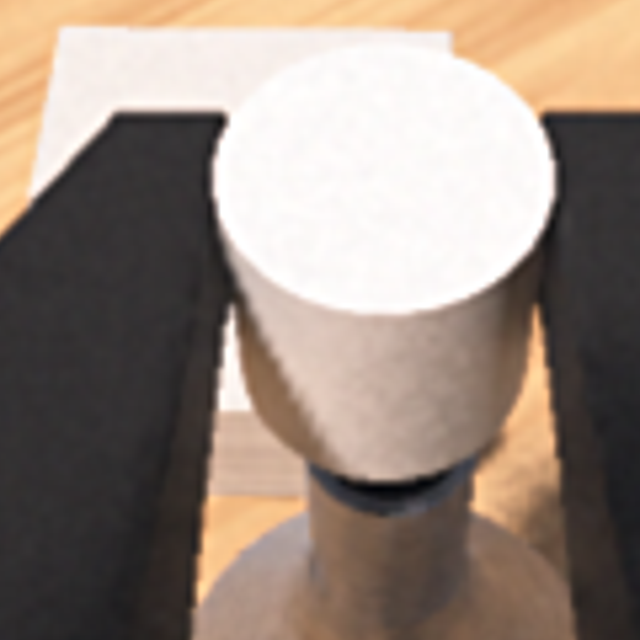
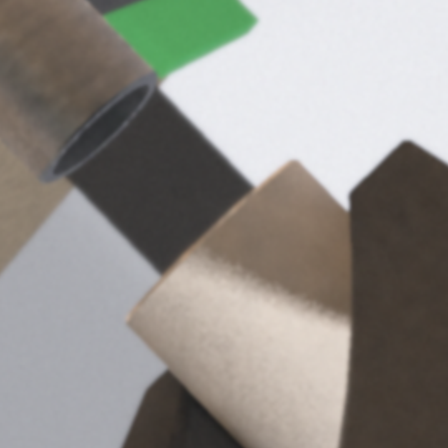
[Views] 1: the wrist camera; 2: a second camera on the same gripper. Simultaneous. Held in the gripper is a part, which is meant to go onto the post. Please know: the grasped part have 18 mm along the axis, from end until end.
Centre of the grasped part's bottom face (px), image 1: [383, 353]
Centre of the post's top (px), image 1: [390, 436]
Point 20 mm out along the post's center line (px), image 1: [391, 263]
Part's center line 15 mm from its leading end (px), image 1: [383, 203]
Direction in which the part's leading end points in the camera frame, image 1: [0.00, 0.68, 0.73]
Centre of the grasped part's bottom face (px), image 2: [210, 238]
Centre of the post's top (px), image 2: [102, 130]
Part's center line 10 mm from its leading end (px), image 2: [307, 338]
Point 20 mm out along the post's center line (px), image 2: [293, 328]
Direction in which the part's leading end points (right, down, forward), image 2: [-0.70, -0.72, 0.02]
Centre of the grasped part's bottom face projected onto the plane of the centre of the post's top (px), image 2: [103, 127]
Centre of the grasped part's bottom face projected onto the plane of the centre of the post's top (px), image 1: [383, 442]
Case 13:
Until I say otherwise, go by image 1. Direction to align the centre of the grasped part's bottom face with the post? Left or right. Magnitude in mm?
Right, 0.4 mm
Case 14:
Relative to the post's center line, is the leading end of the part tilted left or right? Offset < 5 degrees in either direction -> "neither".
neither
